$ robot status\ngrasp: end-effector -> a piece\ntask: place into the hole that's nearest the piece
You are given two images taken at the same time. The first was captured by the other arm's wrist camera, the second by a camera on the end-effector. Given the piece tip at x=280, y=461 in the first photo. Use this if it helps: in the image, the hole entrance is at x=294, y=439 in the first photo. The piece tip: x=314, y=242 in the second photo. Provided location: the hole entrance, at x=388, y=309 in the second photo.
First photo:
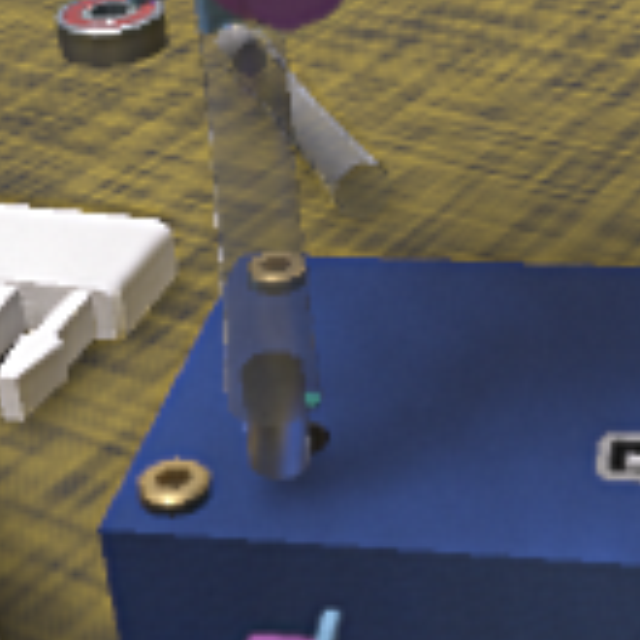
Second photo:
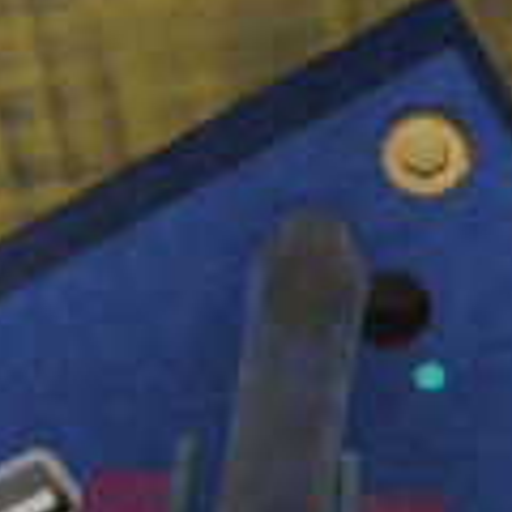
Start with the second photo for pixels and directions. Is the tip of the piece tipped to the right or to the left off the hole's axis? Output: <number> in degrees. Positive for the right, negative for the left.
+2
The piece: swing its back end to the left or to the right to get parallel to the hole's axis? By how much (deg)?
2 degrees right
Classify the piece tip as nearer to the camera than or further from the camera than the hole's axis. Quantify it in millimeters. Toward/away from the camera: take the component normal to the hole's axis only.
6.7 mm nearer
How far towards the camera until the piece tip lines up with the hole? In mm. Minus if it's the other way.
-6.7
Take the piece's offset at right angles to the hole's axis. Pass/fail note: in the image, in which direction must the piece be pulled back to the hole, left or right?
Right
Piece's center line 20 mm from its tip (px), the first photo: x=262, y=264
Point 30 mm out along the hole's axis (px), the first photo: x=261, y=142
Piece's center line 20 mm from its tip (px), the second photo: x=295, y=366
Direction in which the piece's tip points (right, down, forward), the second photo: [0.13, -0.35, 0.93]
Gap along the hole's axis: 3.5 mm
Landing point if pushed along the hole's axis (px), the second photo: x=315, y=223
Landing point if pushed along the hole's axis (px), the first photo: x=284, y=494
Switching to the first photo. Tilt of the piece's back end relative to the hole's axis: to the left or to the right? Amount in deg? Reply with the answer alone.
1 degree right
